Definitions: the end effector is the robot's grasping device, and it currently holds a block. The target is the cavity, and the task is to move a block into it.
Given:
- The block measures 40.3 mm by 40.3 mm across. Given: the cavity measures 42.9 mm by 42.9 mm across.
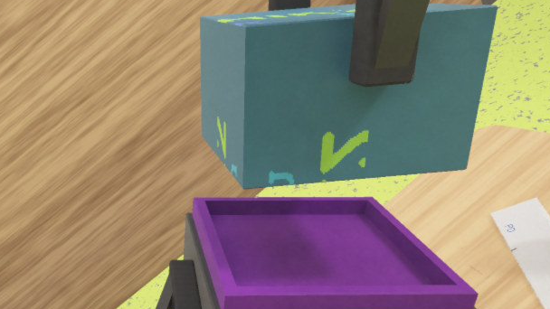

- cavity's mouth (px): (312, 236)
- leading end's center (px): (313, 151)
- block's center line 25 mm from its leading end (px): (322, 23)
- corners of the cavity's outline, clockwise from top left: (204, 200), (367, 200), (457, 284), (236, 286)
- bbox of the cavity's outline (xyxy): [204, 200, 457, 286]
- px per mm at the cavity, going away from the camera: 1.8
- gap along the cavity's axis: 20 mm
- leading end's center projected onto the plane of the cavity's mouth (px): (299, 236)
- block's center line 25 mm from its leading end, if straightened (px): (334, 23)
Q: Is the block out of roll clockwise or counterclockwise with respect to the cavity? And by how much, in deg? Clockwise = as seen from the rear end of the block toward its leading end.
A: counterclockwise, 2 degrees
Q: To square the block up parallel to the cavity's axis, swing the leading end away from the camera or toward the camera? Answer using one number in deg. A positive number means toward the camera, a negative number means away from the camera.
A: -1
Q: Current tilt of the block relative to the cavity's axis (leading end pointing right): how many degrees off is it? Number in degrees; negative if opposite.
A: +5
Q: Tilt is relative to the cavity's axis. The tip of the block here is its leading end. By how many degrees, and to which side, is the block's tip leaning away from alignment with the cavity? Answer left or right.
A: 5 degrees, right
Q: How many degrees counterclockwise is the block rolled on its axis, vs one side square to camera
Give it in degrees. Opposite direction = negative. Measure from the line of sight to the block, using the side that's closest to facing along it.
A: +21
